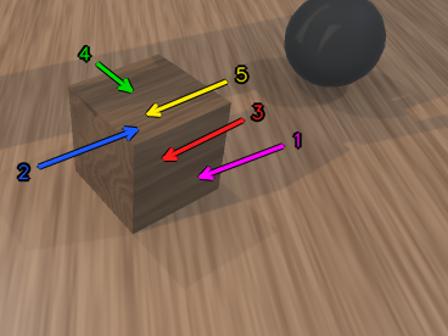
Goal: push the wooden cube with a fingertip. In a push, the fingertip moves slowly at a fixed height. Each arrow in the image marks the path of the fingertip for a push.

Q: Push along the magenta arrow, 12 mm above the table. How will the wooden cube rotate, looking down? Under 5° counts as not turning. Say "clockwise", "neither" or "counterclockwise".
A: clockwise
